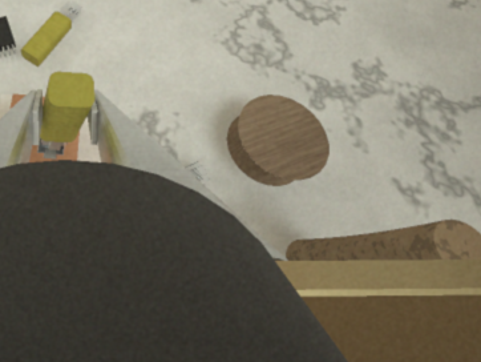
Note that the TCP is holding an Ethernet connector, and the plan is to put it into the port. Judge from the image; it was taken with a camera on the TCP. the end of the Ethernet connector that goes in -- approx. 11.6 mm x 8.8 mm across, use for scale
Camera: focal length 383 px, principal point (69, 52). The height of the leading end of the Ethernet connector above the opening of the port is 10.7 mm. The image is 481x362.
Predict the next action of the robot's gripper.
Tilt the Ethernet connector's tail end 8 deg left, pivoting on its bottom. Turn it 6 deg clockwise, as seen from its tail end. Move the Ethernet connector 1.7 mm left. Then push it straight in.
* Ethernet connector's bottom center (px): (54, 138)
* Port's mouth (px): (51, 146)
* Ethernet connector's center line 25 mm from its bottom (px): (60, 119)
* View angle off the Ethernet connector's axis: 18 deg
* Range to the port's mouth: 19.3 cm
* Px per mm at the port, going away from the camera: 2.0
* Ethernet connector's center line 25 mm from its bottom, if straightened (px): (52, 118)
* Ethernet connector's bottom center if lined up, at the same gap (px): (50, 139)
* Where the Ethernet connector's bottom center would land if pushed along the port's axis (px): (54, 145)
